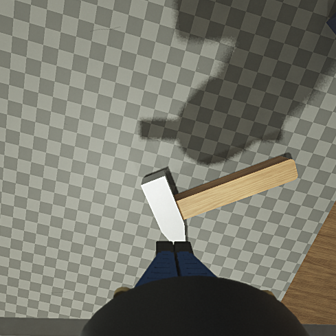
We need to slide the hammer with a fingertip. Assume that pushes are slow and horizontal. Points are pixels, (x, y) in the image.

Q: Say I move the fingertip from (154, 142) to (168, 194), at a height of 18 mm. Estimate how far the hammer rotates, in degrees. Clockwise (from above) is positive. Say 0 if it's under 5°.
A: 0

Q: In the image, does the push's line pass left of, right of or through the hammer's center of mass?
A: Through it

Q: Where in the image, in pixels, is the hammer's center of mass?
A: (171, 208)

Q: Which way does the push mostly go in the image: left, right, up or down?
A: down
